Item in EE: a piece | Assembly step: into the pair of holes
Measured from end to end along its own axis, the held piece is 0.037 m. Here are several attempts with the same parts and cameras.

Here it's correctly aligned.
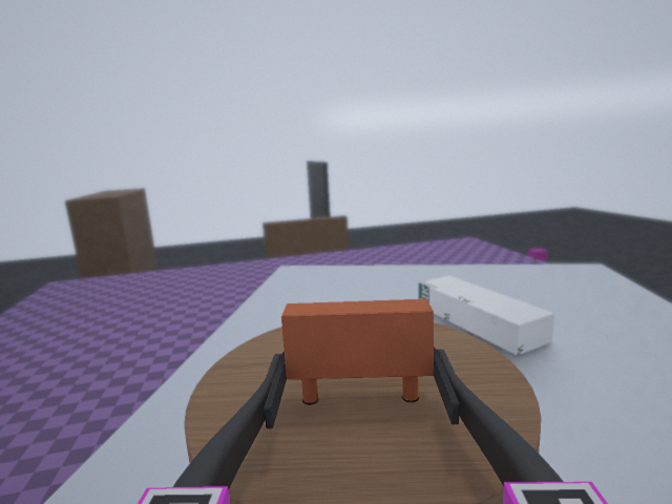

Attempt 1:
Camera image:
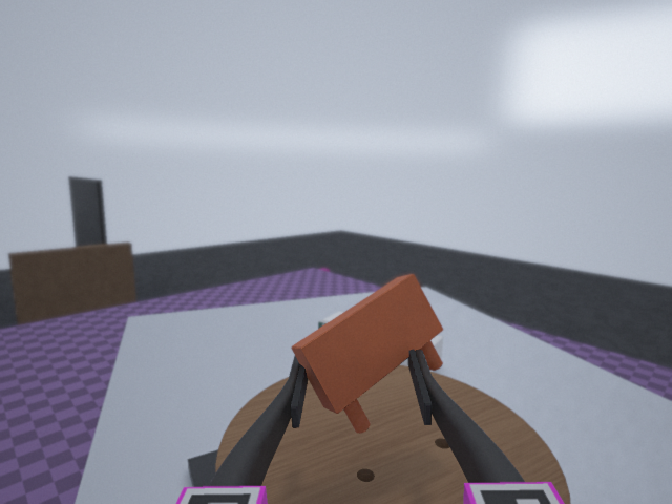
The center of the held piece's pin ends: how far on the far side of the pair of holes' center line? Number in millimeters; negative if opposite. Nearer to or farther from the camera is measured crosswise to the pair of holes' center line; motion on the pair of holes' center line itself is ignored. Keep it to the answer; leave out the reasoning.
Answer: -2.9
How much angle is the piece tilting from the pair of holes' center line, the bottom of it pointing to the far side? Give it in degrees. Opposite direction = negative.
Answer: -3
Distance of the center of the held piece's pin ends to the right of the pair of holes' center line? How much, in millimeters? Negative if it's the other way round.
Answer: -3.0
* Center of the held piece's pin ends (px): (402, 396)
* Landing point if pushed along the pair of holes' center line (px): (398, 462)
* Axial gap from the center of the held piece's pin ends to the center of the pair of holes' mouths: 27.7 mm

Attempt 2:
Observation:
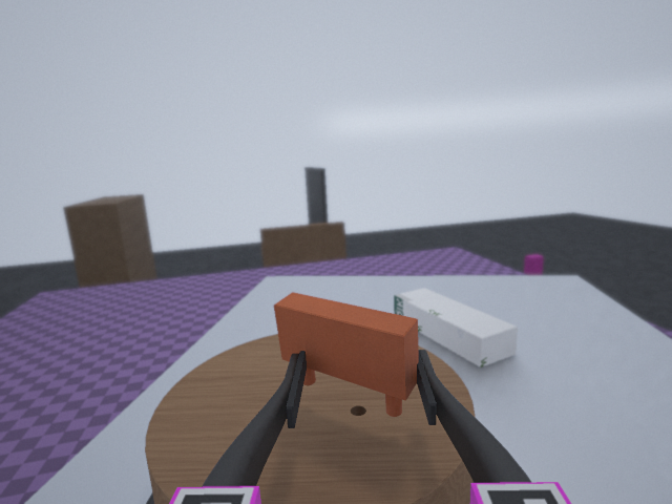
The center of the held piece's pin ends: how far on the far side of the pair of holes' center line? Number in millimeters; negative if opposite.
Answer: -7.5
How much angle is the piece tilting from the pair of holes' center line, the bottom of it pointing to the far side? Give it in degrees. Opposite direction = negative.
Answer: +7
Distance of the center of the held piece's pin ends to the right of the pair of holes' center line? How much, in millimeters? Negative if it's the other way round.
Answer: +14.9
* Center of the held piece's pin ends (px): (348, 396)
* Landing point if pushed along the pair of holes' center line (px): (350, 420)
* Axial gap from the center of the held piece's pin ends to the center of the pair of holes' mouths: 10.9 mm
